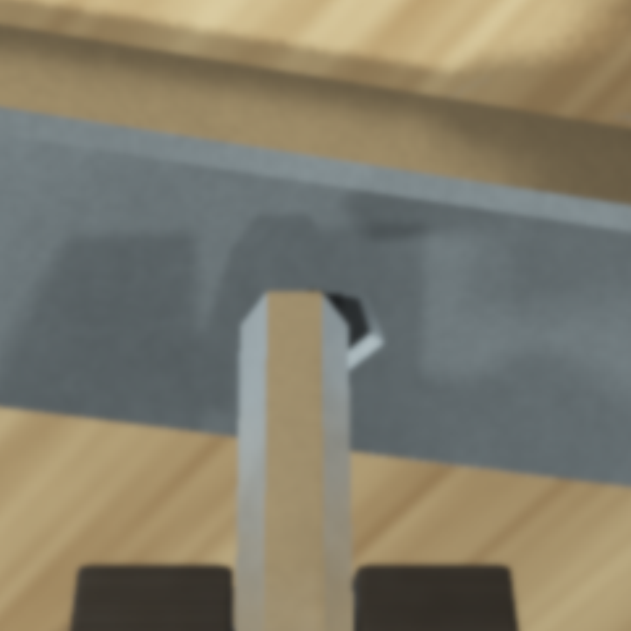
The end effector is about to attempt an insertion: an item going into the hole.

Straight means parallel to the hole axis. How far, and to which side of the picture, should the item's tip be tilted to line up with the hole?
5° to the left
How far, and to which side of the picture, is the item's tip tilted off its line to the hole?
5° to the right
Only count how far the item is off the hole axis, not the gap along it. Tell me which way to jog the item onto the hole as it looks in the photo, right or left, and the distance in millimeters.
Right, 2 millimeters
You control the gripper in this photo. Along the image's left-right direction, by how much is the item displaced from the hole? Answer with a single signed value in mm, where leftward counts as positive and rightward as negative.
+2 mm
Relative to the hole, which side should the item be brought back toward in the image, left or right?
Right
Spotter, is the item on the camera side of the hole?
Yes
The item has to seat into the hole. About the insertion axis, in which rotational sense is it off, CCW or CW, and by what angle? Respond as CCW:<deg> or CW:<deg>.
CCW:15
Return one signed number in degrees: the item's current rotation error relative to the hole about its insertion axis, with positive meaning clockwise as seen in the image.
-15
